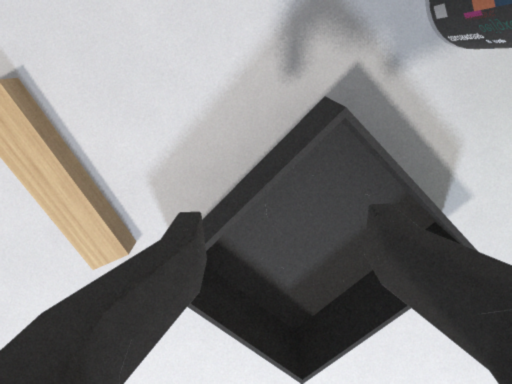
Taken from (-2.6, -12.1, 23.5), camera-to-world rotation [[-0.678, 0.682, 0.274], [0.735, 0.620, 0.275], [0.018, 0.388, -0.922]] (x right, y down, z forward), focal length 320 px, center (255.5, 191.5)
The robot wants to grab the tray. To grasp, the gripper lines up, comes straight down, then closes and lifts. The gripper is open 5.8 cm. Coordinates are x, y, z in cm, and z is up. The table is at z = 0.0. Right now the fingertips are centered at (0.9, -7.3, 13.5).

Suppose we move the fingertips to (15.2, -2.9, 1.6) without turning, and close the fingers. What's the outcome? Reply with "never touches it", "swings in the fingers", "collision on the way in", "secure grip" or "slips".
collision on the way in
